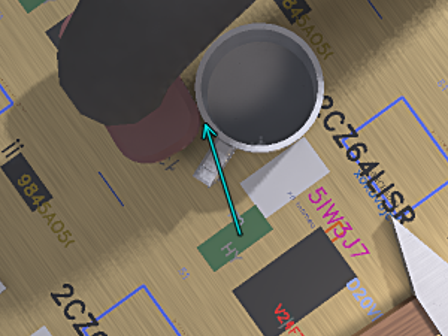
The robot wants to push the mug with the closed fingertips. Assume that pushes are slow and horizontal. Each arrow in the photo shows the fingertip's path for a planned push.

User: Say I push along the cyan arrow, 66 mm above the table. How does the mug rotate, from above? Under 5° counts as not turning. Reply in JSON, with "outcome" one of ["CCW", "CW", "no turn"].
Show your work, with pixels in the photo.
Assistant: The push goes from (240, 234) to (205, 125).
In the photo, it goes mostly up.
The center of mass is at (254, 100).
The push's line passes left of the center of mass.
Pushing up, left of the center of mass, turns it clockwise.
Answer: {"outcome": "CW"}
